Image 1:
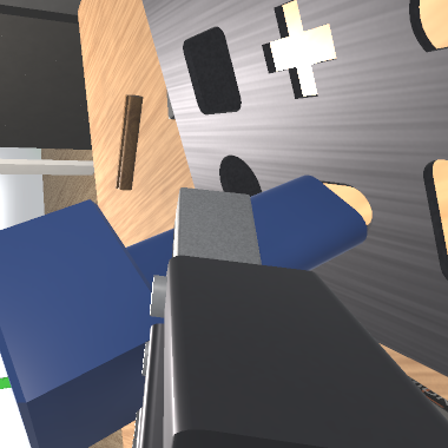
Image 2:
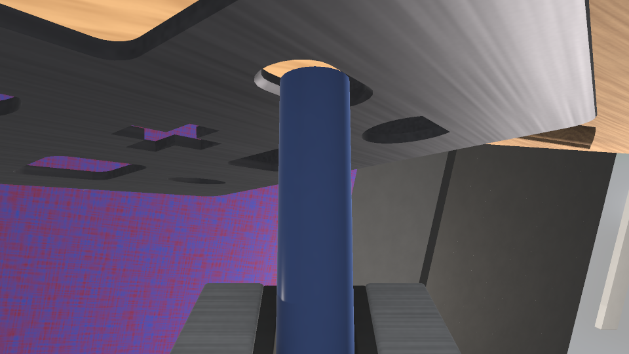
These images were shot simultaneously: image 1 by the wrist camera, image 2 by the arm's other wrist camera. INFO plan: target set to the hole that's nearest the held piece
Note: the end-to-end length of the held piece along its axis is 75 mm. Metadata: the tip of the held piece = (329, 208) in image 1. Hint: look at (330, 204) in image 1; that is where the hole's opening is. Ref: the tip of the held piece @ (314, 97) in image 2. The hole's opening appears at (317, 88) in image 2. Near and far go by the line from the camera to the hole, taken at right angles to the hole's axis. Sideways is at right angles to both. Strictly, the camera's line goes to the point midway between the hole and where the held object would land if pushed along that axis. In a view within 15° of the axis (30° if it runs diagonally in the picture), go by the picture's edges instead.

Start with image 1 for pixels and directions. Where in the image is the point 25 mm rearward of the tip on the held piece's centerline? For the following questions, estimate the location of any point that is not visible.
(243, 248)

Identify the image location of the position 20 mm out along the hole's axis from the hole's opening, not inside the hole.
(261, 237)

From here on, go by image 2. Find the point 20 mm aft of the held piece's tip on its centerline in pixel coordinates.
(314, 235)

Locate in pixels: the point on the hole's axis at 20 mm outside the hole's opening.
(329, 221)

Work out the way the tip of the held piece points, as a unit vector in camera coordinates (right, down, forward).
[0.00, -0.98, 0.18]

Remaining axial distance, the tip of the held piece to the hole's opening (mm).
1.8 mm

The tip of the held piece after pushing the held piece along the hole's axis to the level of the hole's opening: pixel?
(313, 86)

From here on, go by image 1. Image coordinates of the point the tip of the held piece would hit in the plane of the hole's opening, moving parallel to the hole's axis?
(335, 206)

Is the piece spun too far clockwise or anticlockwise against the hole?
clockwise

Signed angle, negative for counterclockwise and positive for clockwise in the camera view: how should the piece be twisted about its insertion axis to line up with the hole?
-35.8°

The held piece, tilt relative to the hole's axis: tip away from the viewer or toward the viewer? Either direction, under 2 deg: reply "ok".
Away

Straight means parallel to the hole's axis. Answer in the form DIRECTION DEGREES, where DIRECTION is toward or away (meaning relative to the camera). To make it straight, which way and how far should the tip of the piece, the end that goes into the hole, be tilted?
toward 4.9

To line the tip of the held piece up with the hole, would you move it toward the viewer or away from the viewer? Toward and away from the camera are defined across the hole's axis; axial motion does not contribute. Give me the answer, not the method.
Away

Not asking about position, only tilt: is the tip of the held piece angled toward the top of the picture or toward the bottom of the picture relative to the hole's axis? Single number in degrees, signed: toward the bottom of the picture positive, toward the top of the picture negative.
0.5
